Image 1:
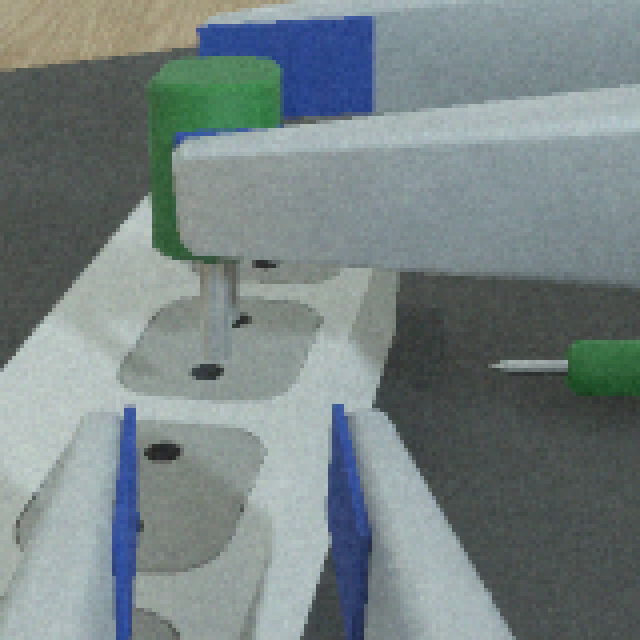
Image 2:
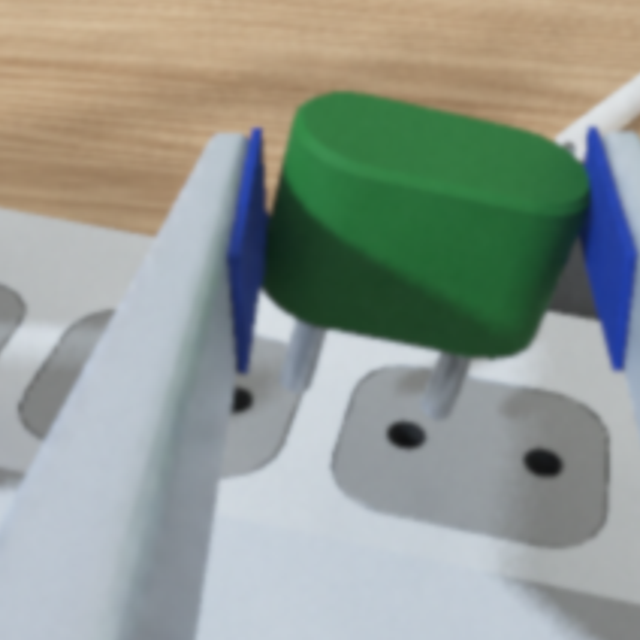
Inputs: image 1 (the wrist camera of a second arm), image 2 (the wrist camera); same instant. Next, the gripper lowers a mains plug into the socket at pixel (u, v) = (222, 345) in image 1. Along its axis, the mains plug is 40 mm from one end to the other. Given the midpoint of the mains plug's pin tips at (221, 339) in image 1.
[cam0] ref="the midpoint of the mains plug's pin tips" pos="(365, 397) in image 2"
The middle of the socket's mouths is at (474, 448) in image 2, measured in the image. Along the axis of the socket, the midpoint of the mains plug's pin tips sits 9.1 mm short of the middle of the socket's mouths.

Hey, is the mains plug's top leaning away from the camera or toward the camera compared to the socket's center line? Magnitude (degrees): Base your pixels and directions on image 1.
Away, 9 degrees

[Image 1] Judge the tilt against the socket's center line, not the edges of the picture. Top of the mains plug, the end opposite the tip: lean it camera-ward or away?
Camera-ward

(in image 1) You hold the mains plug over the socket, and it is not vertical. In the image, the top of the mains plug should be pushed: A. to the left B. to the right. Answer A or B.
A

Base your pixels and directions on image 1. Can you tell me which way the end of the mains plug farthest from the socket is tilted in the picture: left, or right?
Right

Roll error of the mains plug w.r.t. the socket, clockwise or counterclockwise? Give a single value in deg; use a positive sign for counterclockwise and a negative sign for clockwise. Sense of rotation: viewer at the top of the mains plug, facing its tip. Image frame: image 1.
11

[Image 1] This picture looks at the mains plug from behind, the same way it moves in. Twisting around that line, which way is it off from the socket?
Counterclockwise.

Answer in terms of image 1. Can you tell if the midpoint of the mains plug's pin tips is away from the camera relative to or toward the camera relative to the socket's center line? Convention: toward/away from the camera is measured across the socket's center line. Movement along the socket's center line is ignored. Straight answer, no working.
Toward
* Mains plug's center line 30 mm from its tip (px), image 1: (217, 139)
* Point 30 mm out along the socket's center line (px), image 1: (212, 172)
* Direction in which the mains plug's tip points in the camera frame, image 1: [0.02, 0.92, 0.39]
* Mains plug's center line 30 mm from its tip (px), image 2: (425, 214)
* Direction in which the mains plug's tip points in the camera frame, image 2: [-0.25, 0.82, 0.52]
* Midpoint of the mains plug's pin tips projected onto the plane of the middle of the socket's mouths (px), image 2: (359, 448)
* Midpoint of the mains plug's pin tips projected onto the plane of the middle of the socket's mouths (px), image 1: (224, 391)
